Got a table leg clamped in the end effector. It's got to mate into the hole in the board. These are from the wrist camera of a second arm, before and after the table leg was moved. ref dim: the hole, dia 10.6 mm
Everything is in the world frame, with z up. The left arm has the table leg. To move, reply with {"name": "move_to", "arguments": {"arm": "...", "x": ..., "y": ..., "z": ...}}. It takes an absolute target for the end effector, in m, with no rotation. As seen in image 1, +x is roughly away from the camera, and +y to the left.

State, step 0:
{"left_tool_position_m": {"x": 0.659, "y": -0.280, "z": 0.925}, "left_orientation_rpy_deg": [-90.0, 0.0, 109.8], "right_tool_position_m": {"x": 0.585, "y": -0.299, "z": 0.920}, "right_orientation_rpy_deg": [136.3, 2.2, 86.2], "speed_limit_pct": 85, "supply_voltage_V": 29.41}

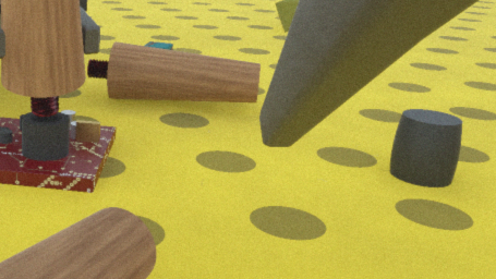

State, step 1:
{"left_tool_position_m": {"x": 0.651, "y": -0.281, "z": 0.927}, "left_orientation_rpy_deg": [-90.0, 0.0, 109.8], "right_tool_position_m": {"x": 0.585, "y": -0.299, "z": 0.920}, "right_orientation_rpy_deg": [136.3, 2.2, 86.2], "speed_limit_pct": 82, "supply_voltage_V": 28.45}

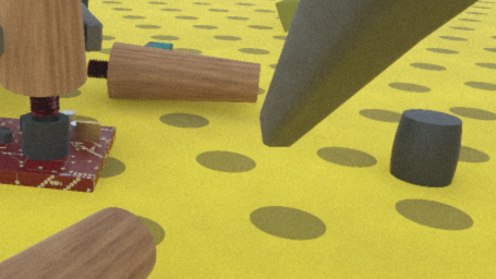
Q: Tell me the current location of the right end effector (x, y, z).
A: {"x": 0.585, "y": -0.299, "z": 0.920}
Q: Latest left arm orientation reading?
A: [-90.0, 0.0, 109.8]
